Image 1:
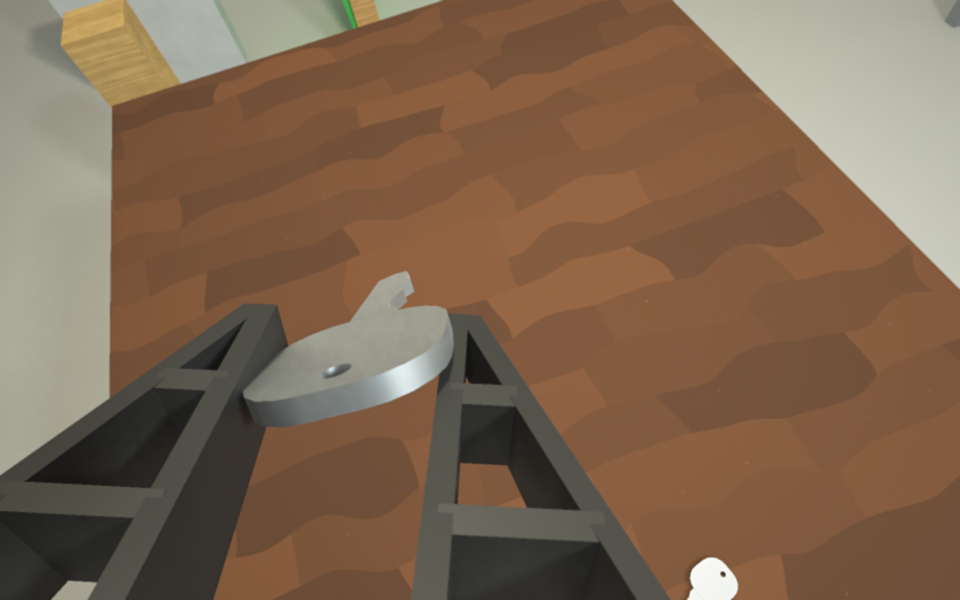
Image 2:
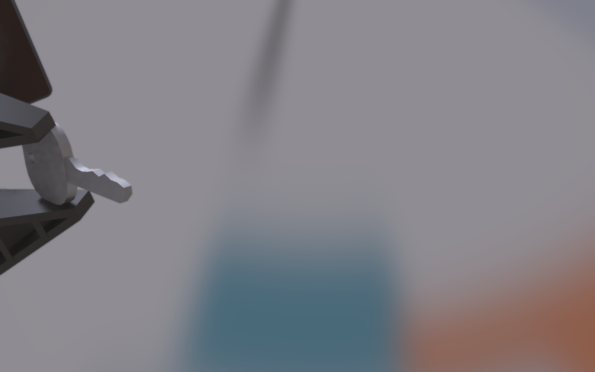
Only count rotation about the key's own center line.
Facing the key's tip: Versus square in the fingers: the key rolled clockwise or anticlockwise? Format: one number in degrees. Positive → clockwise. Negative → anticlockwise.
18
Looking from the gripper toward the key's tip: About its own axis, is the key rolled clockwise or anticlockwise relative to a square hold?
anticlockwise
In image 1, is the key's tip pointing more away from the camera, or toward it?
away
